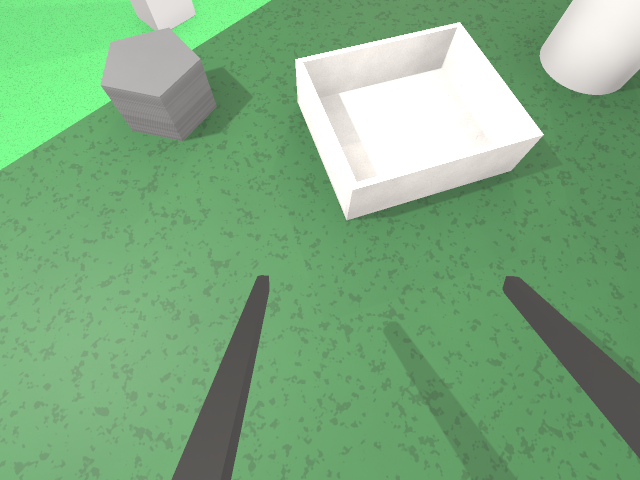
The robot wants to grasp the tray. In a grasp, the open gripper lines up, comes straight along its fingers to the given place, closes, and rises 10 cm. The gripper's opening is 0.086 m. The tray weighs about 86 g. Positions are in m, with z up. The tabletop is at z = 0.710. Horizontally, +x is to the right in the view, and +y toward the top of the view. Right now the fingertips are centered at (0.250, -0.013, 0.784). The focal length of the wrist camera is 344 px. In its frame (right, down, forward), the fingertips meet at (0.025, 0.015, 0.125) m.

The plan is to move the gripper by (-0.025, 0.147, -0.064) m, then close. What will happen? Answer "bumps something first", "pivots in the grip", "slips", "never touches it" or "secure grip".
secure grip

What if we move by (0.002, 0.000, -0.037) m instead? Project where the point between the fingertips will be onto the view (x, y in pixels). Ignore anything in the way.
(375, 304)

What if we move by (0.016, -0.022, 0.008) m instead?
(448, 341)

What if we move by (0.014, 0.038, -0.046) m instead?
(390, 238)

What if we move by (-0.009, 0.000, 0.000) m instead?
(363, 282)

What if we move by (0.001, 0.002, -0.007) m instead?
(385, 282)

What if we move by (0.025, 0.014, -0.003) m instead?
(445, 250)
